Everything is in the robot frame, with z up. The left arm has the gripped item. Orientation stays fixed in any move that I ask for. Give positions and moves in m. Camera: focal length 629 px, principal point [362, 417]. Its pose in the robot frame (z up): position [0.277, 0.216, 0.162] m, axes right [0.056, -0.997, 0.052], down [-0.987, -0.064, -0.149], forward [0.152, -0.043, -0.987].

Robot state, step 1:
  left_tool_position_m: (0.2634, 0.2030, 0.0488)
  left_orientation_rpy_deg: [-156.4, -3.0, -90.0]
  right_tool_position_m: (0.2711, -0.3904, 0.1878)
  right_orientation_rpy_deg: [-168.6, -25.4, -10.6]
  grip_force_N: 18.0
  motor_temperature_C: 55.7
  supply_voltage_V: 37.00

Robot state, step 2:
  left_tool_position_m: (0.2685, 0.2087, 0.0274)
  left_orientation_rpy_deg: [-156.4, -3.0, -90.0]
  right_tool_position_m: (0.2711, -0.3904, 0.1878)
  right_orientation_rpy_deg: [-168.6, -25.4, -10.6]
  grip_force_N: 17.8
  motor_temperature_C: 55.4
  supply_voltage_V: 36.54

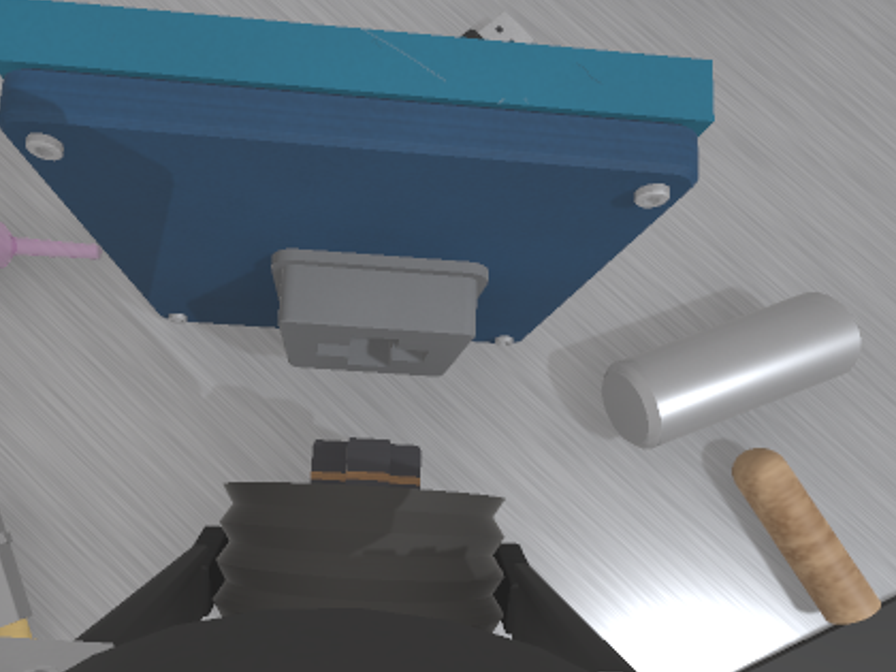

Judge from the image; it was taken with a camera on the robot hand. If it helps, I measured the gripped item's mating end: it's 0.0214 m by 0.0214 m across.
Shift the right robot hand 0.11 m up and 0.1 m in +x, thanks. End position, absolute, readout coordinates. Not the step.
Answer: (0.3711, -0.3904, 0.2978)

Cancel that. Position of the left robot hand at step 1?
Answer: (0.2634, 0.2030, 0.0488)
